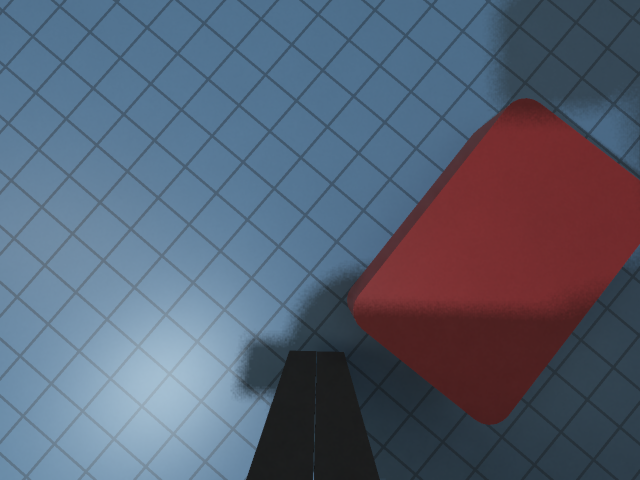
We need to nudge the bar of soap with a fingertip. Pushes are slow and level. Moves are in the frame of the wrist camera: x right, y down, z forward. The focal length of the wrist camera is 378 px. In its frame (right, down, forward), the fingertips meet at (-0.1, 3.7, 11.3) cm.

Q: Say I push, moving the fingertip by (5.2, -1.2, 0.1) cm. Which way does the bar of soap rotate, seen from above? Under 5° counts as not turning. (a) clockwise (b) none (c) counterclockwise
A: c

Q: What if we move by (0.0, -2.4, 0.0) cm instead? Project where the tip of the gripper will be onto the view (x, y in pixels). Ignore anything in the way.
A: (316, 284)
